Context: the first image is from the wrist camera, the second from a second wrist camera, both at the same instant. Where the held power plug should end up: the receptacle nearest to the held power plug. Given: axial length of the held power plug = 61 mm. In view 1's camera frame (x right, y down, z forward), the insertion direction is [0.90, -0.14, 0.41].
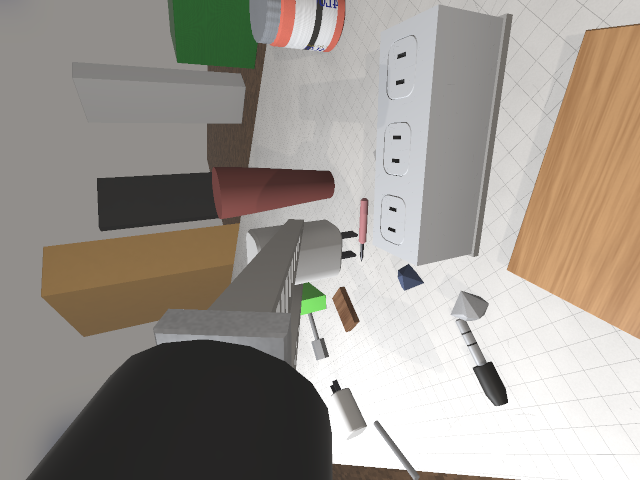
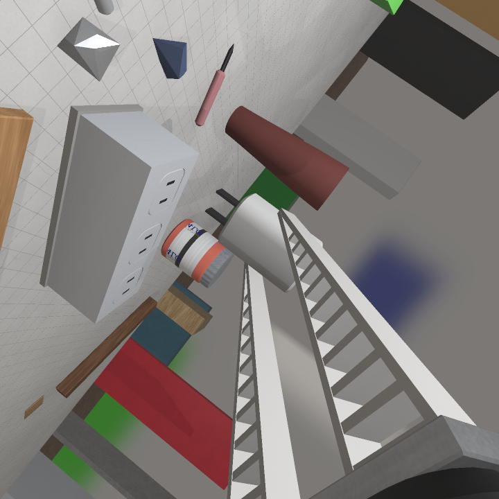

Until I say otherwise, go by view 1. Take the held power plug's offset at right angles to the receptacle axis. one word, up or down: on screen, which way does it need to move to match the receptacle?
up
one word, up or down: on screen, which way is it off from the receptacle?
down
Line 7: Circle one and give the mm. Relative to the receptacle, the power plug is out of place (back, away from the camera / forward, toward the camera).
Back, away from the camera, 6.5 mm
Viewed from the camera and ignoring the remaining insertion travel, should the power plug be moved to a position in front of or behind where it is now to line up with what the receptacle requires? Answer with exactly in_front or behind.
in_front
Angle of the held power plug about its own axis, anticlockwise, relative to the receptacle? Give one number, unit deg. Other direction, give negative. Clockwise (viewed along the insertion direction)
-5
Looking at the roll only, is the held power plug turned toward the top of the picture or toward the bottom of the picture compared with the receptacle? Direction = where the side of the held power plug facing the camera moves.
Down
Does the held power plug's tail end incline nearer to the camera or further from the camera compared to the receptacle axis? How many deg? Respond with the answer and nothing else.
0°
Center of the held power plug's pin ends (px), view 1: (354, 243)
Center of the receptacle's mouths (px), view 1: (392, 219)
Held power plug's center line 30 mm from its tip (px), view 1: (308, 251)
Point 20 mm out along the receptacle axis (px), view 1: (364, 223)
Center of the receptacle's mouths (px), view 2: (166, 192)
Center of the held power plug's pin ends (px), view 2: (213, 199)
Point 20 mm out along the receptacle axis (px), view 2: (195, 213)
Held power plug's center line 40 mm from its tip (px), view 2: (272, 244)
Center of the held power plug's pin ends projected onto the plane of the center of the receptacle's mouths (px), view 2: (177, 173)
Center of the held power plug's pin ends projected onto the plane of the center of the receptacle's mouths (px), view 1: (388, 237)
